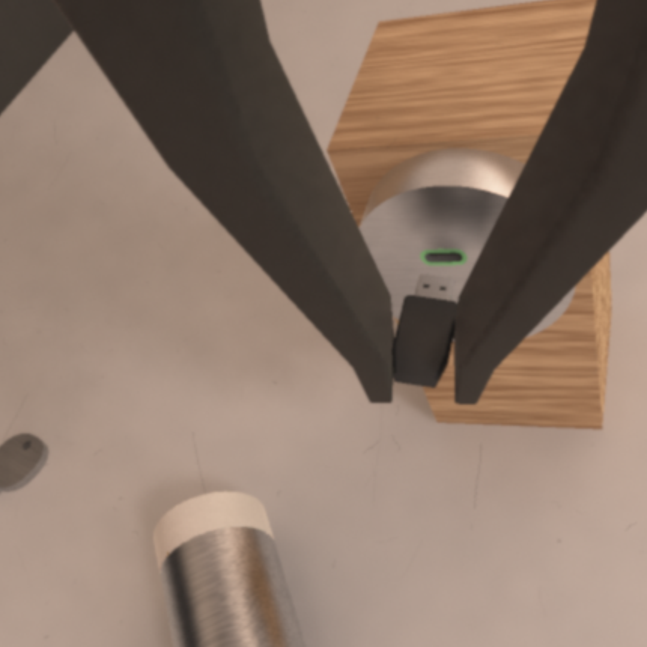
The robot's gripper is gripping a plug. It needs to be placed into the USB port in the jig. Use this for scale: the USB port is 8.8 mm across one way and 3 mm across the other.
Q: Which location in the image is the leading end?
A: (437, 279)
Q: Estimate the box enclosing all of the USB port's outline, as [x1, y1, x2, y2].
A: [424, 252, 463, 262]
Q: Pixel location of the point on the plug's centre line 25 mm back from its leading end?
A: (416, 374)
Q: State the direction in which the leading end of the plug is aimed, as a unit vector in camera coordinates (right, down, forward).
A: [0.17, -0.86, 0.48]
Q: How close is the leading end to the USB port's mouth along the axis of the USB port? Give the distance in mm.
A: 5 mm
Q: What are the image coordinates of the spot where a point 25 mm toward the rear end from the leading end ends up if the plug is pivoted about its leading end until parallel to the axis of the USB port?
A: (414, 371)
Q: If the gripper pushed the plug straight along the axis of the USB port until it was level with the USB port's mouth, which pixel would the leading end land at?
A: (441, 262)
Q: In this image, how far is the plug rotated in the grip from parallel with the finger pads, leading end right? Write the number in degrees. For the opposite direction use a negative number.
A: 10
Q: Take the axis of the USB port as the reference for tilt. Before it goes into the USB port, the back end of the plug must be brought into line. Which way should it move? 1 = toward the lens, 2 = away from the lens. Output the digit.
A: 1
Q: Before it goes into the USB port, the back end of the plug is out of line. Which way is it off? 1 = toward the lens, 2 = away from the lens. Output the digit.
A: 2
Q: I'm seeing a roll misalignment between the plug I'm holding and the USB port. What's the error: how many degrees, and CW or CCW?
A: 14° CW
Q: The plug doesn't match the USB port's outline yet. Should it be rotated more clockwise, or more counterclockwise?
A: It should be rotated more counterclockwise.
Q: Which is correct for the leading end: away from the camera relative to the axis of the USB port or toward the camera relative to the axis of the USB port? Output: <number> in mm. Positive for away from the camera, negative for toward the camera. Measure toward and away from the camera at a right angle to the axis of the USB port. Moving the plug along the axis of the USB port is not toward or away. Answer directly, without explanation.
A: 2
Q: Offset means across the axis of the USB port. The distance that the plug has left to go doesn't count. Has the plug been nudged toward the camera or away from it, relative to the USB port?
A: Away from it
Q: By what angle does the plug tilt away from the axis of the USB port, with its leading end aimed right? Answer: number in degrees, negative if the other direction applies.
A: -1
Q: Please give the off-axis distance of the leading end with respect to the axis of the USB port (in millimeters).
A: 2 mm
